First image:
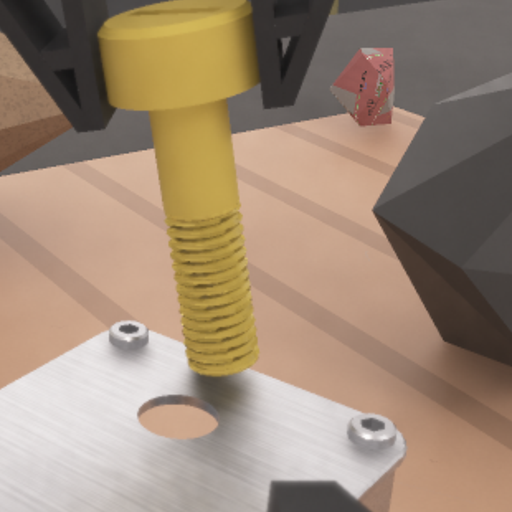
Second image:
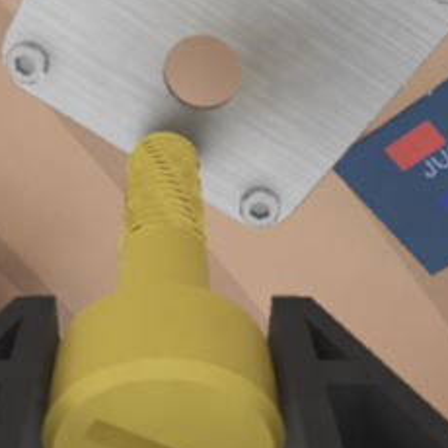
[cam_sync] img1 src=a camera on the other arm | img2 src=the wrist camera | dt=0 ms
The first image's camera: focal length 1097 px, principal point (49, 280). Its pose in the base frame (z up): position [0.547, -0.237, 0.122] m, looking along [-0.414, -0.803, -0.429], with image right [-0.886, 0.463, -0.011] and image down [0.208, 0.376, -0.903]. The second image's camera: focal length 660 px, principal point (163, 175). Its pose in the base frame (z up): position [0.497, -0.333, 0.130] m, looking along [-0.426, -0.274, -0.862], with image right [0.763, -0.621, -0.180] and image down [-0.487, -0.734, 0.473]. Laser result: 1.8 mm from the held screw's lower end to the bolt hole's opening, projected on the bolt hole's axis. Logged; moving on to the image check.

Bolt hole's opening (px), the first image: (178, 416)
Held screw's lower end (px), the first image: (223, 360)
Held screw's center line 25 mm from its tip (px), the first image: (203, 216)
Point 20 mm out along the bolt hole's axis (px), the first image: (183, 298)
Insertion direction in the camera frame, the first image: [0.01, 0.90, 0.43]
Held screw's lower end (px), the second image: (163, 162)
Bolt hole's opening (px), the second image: (201, 73)
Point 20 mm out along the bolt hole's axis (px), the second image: (182, 126)
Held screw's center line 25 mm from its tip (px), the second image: (163, 252)
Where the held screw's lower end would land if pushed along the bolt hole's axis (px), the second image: (165, 157)
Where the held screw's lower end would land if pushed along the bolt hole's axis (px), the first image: (222, 369)
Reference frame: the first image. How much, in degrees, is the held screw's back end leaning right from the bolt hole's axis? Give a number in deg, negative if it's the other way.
-10
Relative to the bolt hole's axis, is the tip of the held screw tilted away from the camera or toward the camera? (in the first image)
Toward
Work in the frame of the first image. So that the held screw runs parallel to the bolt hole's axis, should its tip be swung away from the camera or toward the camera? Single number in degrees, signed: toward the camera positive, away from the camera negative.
-2
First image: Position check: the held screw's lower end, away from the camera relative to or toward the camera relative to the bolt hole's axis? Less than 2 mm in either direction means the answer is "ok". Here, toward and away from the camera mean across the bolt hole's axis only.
Away
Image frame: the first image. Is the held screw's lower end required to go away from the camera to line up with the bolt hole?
No
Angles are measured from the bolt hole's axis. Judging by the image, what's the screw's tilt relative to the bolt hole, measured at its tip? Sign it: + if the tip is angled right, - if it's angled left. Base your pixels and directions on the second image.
-10°
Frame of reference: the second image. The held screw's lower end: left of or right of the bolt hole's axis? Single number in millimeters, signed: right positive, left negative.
-0.6
